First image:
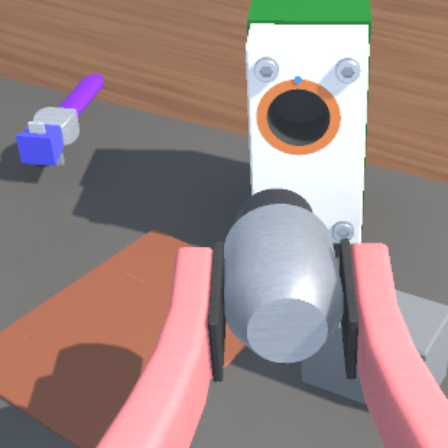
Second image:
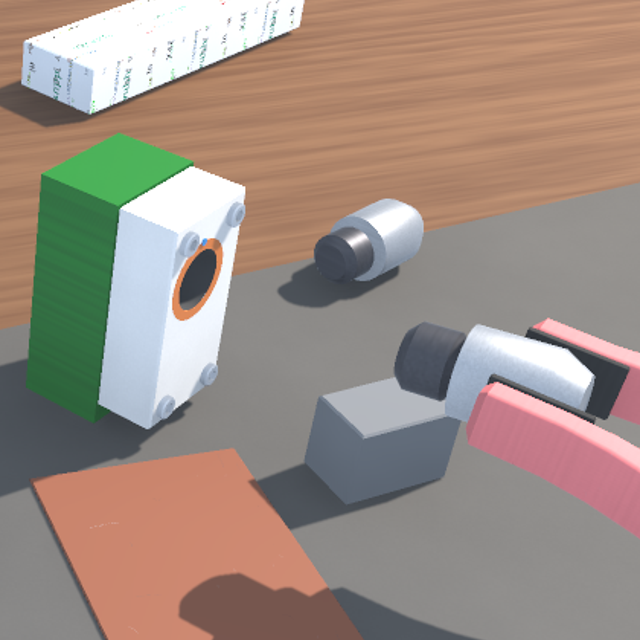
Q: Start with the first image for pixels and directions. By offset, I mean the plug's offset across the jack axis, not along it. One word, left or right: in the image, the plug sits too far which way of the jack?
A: left
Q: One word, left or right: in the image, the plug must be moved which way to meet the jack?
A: right
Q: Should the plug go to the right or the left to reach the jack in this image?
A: The right
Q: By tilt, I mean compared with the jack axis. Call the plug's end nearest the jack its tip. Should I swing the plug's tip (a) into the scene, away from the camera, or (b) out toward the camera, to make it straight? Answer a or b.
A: b
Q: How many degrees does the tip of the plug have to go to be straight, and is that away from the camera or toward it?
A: 4°, toward the camera
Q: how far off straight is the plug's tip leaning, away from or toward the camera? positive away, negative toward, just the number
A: +4°
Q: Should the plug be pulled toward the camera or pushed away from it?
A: pushed
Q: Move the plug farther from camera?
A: Yes
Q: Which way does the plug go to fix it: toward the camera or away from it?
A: Away from the camera, 6.1 mm.
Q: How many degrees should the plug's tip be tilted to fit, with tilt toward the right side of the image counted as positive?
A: 6°
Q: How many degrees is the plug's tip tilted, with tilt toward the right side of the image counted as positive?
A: -6°
